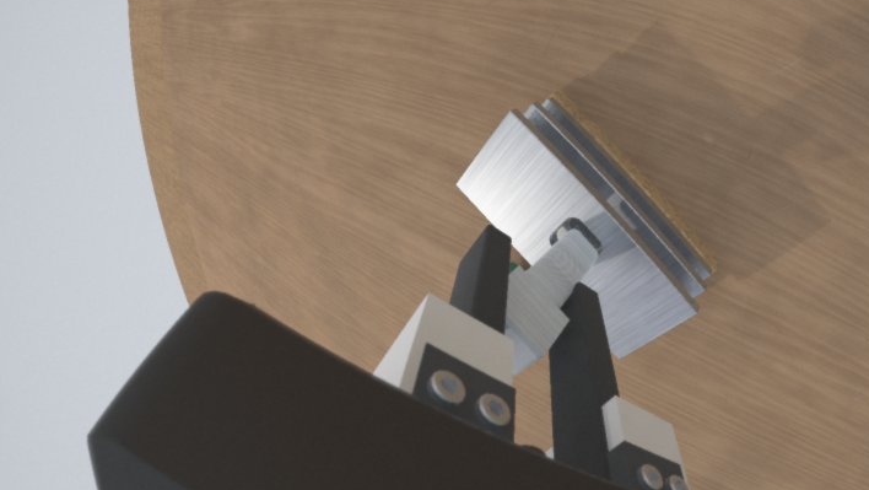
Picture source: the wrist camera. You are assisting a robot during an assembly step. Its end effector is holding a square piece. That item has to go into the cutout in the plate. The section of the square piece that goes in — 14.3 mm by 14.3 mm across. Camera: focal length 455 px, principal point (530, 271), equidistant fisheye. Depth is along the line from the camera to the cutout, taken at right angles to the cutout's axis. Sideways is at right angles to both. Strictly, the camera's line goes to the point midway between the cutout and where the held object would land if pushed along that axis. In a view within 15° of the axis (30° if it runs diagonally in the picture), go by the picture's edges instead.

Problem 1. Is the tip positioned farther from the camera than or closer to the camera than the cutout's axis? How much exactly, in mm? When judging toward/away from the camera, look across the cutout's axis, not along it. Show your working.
Tip at (574, 252), cutout at (575, 244)
Gap along the axis ≈ 2.3 mm
Pushed straight in, it lands at (577, 249)
Its miss has a component of 2.7 px farther from the camera
Scale that way ≈ 2.25 px/mm
Offset = 2.7 / 2.25 = 1.2 mm
So: farther, 1.2 mm
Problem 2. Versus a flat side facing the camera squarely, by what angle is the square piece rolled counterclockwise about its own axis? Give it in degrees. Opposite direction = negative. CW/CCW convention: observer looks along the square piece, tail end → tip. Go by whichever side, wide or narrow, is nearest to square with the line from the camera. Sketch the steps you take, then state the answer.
Across its tip, its midline runs from (561, 237) to (587, 266)
Square to the camera, that would run from (559, 239) to (589, 265)
So it's rolled about 7° clockwise
So: -7
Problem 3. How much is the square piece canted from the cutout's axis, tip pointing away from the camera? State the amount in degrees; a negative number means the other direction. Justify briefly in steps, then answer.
Tip at (574, 252)
50 mm back along its center line: (512, 321)
If it were straight, that would be at (501, 328)
The difference has a component of 12.5 px closer to the camera
At about 2.43 px/mm, that's 12.5 / 2.43 = 5.1 mm
Its tail end leans asin(5.1 / 50) = 6° that way, so its tip points farther from the camera
So: 6
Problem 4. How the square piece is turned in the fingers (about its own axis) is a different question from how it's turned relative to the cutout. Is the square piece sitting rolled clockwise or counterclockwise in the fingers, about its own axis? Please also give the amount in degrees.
clockwise, 3°
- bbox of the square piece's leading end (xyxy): [548, 225, 601, 277]
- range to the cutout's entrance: 16.5 cm
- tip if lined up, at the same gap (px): (572, 246)
